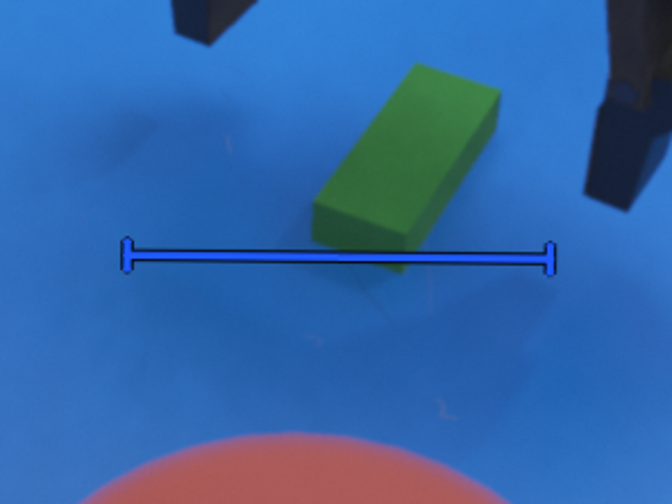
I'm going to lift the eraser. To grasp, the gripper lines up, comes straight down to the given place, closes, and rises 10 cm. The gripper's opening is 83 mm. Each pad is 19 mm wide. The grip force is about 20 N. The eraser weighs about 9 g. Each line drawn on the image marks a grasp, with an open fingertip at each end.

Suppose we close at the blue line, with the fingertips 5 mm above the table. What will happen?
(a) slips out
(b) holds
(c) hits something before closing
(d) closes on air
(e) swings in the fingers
a
